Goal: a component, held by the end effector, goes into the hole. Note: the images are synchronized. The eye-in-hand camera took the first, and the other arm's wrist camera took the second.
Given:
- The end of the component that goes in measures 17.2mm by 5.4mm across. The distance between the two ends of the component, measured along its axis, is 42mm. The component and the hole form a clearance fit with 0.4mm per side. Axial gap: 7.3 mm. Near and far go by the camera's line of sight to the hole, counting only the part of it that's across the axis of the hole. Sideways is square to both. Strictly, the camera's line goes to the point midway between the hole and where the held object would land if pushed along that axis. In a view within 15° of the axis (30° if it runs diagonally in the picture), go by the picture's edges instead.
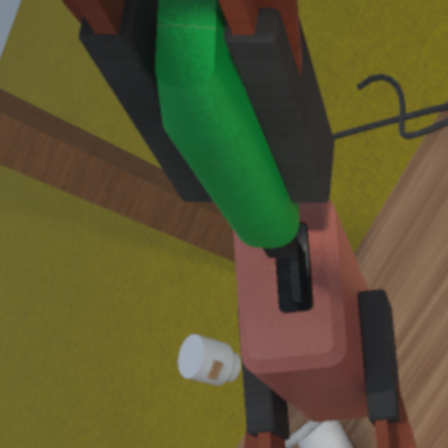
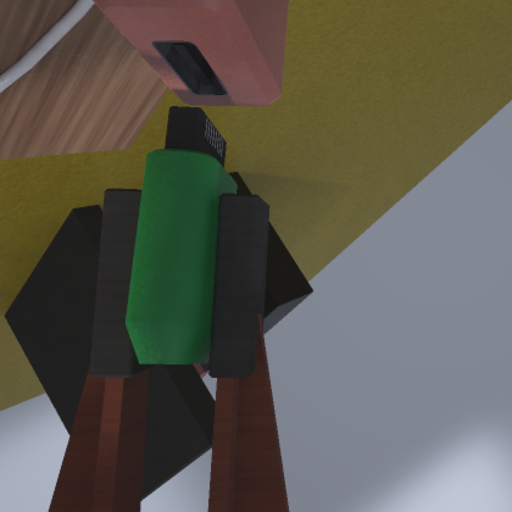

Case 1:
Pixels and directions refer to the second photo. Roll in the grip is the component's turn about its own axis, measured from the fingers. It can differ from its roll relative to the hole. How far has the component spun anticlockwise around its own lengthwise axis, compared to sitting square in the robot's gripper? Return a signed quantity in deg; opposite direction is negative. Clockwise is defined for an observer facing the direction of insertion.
3
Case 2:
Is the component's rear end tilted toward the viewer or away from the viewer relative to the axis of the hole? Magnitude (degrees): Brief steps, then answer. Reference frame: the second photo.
Leading end at (200, 125)
30 mm back along its center line: (182, 291)
If it were straight, that would be at (181, 290)
The difference has a component of 0.9 px away from the viewer
At about 0.78 px/mm, that's 0.9 / 0.78 = 1.2 mm
Its rear end leans asin(1.2 / 30) = 2° that way, so its leading end points toward the viewer
So: 2° away
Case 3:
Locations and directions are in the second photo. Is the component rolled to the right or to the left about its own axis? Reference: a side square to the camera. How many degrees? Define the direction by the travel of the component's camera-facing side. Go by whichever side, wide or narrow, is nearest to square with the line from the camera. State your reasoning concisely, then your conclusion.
Across its leading end, its midline runs from (184, 124) to (215, 126)
Square to the camera, that would run from (184, 122) to (216, 127)
So it's rolled about 18° to the left
So: 18° left
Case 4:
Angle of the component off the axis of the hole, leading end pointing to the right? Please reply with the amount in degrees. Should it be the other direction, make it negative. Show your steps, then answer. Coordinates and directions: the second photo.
Leading end at (200, 125)
30 mm back along its center line: (182, 291)
If it were straight, that would be at (181, 290)
The difference has a component of 1.2 px to the right
At about 6.4 px/mm, that's 1.2 / 6.4 = 0.2 mm
Its rear end leans asin(0.2 / 30) = 0° that way
So: 0
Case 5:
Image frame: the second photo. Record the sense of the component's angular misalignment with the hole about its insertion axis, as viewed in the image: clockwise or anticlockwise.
clockwise
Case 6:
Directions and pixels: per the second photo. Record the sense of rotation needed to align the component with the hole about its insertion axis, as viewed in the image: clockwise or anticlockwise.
anticlockwise
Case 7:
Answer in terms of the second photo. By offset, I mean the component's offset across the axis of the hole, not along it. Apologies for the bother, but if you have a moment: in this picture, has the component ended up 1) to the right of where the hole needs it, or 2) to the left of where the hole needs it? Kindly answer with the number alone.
1
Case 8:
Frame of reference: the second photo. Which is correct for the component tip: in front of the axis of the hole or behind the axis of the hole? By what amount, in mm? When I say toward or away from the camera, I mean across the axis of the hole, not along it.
6.4 mm behind
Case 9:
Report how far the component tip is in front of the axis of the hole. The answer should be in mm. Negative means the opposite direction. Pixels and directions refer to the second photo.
-6.4
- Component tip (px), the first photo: (282, 216)
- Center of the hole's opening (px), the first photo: (293, 267)
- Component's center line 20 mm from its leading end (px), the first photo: (245, 147)
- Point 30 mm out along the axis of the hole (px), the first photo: (238, 181)
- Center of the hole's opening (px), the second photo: (193, 70)
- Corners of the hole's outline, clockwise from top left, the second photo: (152, 42), (191, 42), (227, 94), (194, 94)
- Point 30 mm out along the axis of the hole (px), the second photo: (173, 239)
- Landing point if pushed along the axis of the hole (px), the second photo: (204, 88)
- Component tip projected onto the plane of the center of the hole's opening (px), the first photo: (293, 235)
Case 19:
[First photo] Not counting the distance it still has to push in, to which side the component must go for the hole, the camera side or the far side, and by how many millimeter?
To the camera side, 5.8 mm.
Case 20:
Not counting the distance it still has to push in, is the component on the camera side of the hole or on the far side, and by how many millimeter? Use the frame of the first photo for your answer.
On the far side, 5.8 mm.
